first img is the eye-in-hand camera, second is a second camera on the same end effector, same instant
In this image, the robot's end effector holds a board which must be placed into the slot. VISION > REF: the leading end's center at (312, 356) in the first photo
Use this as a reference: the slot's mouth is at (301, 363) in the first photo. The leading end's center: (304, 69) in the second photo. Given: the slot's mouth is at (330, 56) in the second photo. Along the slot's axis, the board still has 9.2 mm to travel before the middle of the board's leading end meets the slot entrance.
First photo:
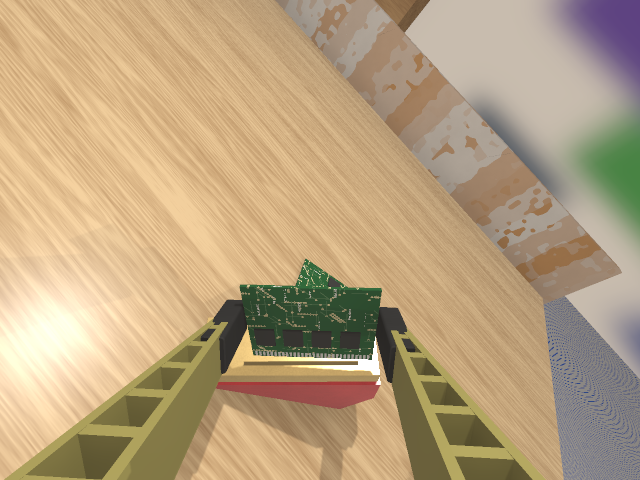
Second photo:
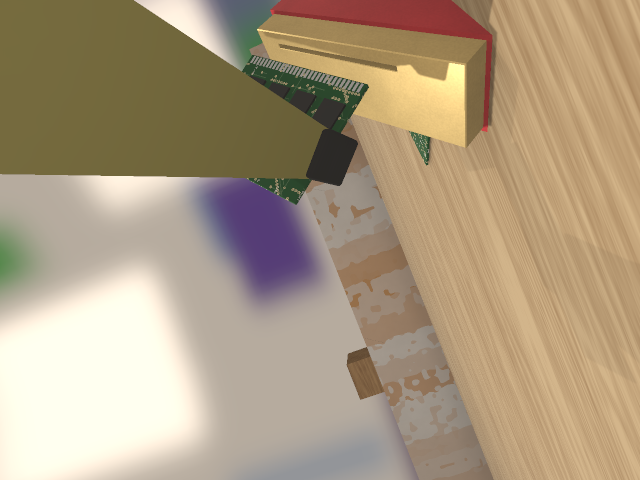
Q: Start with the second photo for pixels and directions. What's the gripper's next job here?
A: Swing the board's rear end 13° toward the top of the picture and 8° nearer to the camera, pivoting on its leading end. Twist it 3° anticlockwise, as seen from its rear end. Move the board 3.3 mm toward the bottom of the picture and 5.3 mm nearer to the camera. Then guide it straight in.
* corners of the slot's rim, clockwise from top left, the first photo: (245, 361), (356, 361), (356, 365), (244, 365)
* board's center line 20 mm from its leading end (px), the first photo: (311, 331)
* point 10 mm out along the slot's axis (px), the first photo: (300, 356)
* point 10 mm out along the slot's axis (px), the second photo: (314, 72)
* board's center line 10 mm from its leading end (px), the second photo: (291, 90)
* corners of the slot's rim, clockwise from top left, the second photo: (279, 44), (394, 66), (395, 71), (280, 48)
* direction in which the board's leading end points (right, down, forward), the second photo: [0.52, -0.85, 0.04]
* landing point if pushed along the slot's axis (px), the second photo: (319, 54)
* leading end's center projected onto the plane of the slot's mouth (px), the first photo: (312, 362)
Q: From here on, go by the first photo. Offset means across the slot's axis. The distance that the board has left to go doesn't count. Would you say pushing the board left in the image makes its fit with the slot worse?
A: No
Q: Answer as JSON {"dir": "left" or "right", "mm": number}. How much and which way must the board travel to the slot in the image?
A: {"dir": "left", "mm": 6.2}
